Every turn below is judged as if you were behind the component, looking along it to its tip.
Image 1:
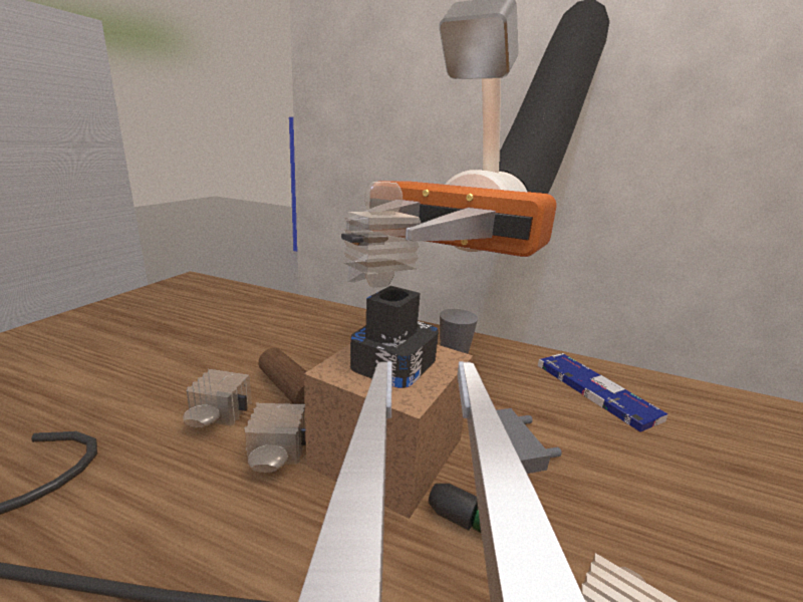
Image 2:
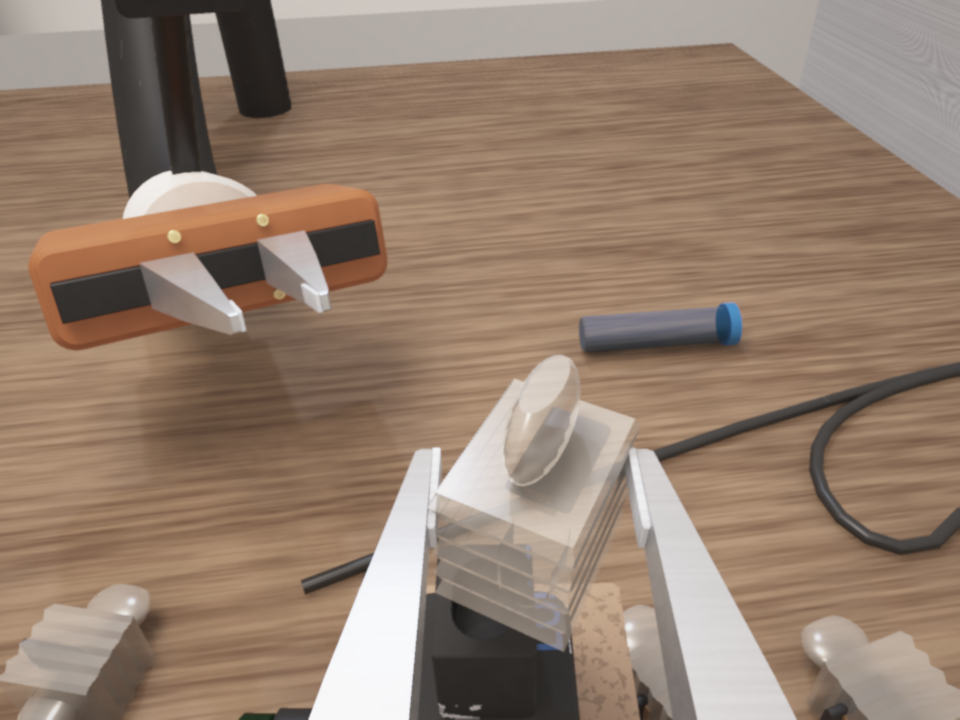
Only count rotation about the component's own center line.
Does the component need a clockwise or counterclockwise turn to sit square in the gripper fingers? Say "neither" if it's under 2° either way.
Counterclockwise
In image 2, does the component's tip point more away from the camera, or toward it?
Away
